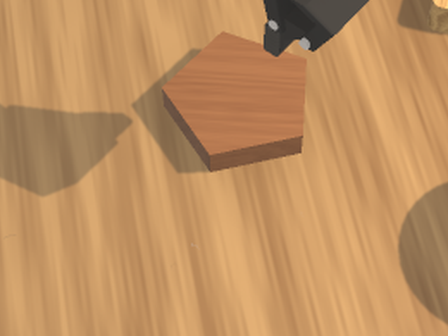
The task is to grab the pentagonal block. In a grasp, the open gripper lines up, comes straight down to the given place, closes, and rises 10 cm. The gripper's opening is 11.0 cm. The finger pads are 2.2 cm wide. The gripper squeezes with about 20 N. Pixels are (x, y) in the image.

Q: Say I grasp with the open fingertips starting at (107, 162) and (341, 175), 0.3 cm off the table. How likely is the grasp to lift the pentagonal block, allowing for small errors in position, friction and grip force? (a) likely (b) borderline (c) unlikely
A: b
